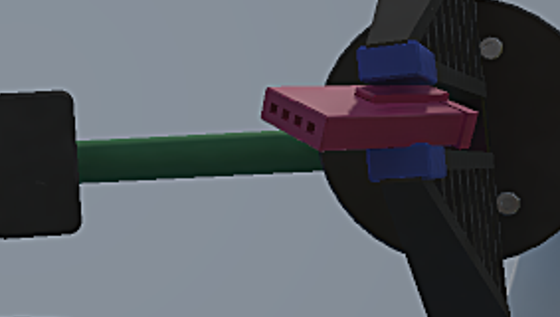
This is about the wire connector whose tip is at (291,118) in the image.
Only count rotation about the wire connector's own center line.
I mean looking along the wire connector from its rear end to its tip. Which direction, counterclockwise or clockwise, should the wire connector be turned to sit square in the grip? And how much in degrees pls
Clockwise, 25 degrees

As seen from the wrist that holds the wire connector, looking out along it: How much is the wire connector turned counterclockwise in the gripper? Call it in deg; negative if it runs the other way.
+25
